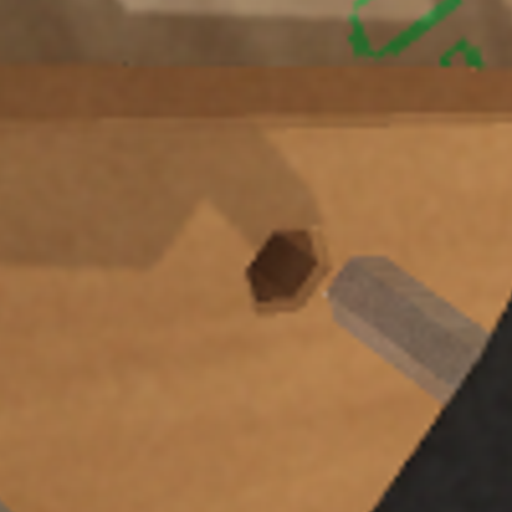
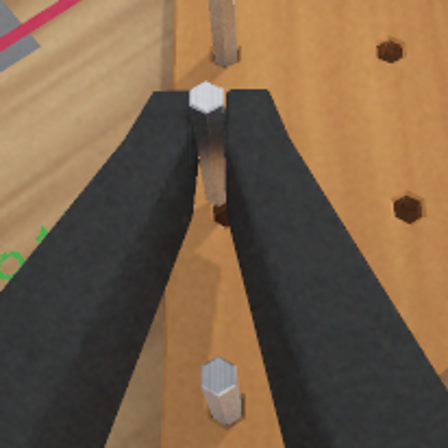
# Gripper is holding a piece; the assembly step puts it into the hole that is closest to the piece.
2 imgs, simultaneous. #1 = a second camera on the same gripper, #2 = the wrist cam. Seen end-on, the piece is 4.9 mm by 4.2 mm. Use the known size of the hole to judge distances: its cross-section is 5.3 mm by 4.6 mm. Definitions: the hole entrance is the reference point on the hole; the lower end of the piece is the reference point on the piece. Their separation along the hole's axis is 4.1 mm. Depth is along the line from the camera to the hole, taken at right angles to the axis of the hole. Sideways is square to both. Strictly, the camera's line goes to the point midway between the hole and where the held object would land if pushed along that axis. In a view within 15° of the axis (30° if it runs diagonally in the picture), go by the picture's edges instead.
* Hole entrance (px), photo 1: [288, 270]
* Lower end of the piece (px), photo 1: [355, 285]
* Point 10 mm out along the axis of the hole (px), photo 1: [392, 351]
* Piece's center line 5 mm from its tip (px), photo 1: [408, 325]
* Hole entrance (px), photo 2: [226, 211]
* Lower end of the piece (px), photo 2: [219, 193]
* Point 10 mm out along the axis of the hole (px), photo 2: [223, 188]
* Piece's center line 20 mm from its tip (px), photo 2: [211, 138]
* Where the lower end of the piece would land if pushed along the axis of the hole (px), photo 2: [220, 202]
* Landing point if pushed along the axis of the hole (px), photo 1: [313, 254]
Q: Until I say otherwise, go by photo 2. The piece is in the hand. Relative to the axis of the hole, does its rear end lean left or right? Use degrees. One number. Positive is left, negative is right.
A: +0.3
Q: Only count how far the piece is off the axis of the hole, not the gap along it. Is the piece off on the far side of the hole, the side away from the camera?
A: Yes
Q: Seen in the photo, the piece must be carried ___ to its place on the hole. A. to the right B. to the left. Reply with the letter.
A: A
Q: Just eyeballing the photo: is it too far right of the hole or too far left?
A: It's too far left.
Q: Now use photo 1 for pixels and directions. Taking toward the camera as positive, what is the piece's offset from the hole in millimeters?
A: -1 mm
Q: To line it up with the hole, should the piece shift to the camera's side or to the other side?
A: the camera's side
